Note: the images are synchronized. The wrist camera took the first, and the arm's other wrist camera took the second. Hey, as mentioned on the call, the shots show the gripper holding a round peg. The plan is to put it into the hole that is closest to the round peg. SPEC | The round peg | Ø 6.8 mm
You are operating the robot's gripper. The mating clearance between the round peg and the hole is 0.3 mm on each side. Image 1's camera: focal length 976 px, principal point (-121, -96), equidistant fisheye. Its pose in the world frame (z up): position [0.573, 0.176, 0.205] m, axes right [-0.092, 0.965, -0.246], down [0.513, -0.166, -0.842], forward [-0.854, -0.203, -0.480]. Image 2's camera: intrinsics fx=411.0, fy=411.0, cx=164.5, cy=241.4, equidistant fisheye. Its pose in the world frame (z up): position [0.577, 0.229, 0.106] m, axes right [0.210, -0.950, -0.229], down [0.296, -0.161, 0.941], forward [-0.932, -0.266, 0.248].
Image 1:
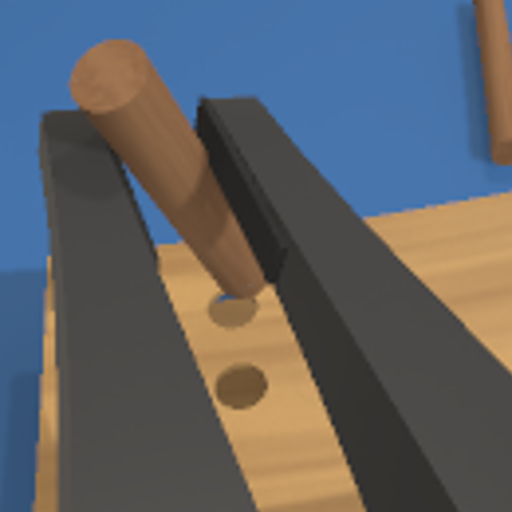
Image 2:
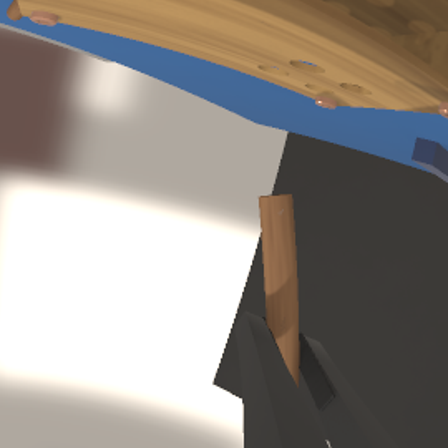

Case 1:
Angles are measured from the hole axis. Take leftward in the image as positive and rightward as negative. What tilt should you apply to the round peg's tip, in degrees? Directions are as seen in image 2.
-21°
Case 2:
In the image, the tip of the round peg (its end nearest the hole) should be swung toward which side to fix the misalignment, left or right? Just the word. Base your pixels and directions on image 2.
right
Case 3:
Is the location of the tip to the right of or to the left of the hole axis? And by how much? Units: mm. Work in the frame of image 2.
0.0 mm
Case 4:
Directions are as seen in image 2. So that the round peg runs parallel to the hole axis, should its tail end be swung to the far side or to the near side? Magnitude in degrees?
far side, 2°
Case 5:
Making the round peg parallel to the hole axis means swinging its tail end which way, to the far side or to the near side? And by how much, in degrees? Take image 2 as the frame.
far side, 2°
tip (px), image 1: (244, 271)
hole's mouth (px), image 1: (240, 386)
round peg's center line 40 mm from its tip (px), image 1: (126, 101)
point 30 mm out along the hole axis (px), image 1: (245, 253)
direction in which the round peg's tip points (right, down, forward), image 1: [0.53, 0.63, 0.57]
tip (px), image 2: (275, 195)
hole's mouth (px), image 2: (307, 66)
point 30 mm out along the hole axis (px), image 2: (270, 212)
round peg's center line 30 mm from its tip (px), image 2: (283, 339)
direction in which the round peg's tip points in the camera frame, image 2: [-0.10, -0.99, -0.12]
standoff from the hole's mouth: 26.5 mm
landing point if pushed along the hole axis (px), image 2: (307, 66)
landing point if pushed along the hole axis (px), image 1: (240, 385)
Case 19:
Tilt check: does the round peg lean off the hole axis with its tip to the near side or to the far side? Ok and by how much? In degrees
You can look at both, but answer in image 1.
far side, 15°
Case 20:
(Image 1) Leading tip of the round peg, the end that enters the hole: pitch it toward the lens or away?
Toward the lens
